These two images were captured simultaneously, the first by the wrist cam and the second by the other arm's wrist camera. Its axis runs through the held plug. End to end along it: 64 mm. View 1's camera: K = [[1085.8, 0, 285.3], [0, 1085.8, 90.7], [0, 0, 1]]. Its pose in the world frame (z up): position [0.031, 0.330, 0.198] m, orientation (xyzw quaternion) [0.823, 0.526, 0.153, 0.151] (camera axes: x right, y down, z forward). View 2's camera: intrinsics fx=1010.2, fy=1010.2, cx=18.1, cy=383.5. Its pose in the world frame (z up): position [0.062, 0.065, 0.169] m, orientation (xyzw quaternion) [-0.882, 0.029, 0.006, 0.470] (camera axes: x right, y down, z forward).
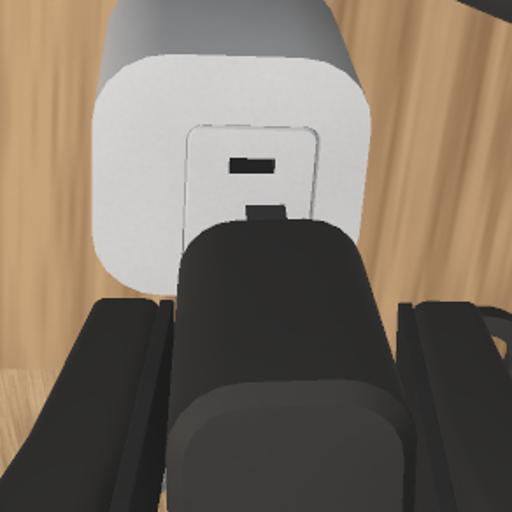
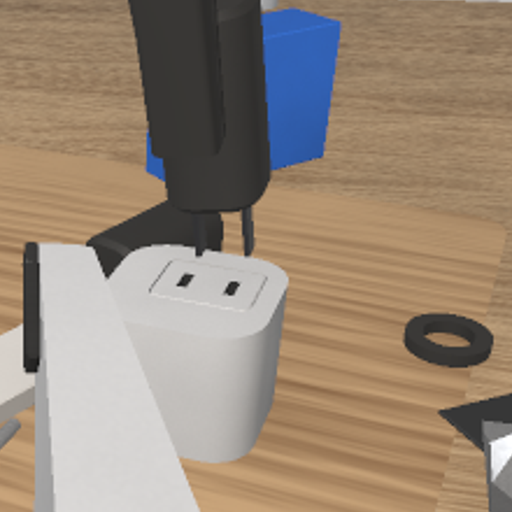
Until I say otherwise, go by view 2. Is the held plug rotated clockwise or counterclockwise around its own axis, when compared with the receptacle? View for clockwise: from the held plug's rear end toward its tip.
Counterclockwise

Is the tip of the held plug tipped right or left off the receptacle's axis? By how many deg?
Right, 9 deg

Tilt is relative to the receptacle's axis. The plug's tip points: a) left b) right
b

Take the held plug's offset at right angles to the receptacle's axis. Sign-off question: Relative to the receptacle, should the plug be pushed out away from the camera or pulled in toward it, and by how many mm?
In toward the camera, 1.3 mm
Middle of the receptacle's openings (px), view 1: (249, 199)
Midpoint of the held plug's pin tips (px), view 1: (265, 245)
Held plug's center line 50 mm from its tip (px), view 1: (285, 416)
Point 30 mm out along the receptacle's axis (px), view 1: (263, 303)
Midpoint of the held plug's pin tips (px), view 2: (225, 252)
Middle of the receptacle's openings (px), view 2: (208, 284)
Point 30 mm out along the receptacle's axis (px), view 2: (216, 178)
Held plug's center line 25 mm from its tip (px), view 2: (217, 162)
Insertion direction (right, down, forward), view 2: [0.04, 0.83, 0.56]
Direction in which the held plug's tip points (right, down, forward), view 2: [0.19, 0.83, 0.52]
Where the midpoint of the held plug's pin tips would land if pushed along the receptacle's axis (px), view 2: (222, 282)
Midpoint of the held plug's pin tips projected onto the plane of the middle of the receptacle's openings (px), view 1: (261, 216)
